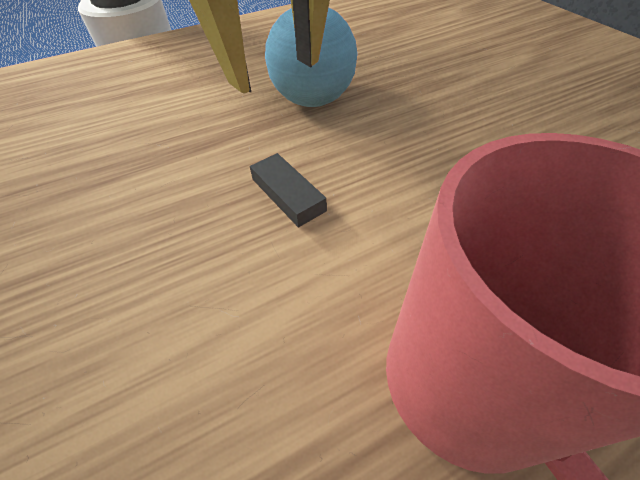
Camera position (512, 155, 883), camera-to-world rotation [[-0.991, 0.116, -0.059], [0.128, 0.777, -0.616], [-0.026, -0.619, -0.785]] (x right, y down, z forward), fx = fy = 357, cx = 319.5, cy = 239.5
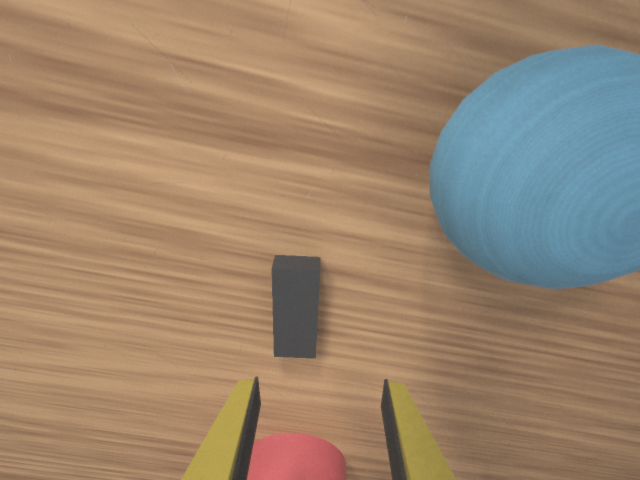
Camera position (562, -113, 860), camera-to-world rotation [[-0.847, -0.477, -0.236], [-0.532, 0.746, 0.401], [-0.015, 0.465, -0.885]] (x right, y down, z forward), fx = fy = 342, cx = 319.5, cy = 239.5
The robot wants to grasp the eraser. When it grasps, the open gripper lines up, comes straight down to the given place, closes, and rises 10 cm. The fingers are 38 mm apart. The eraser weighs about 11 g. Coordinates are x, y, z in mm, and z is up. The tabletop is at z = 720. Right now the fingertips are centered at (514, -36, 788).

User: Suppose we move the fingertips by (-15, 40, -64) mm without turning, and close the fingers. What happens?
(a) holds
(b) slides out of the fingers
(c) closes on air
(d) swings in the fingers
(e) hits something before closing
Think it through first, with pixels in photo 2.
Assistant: Open fingertips: (270, 341) and (341, 342)
Their height above the table: 4 mm
Way in: clear.
The fingers overlap it by 8 mm from their tips.
Width at the pads: 22 mm
Once gripped, the pads press on it head-on.
Weight: about 11 g
Center of mass: (296, 309), 24 mm horizontally from the middle of where it's gripped
The pads can hold that.
Answer: a

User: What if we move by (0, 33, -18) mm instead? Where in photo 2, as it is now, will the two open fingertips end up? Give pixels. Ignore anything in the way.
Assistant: (228, 399) and (324, 401)
